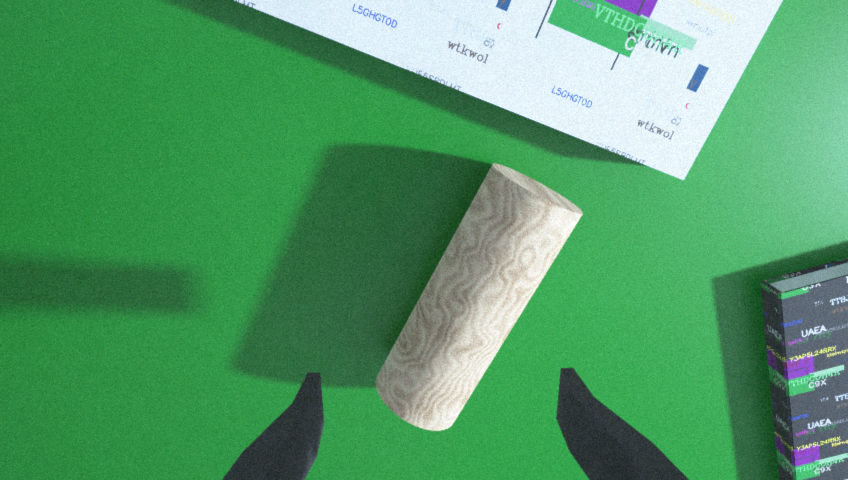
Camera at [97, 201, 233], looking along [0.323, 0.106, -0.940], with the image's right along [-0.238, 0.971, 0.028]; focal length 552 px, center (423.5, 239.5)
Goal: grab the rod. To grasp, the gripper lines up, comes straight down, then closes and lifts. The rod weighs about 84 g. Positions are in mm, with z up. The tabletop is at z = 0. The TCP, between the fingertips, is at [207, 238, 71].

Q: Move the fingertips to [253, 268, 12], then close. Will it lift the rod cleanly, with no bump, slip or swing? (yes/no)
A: no

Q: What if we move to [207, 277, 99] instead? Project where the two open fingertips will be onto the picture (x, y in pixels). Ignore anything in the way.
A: [435, 478] and [700, 471]

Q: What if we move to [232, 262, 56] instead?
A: [376, 438] and [584, 434]
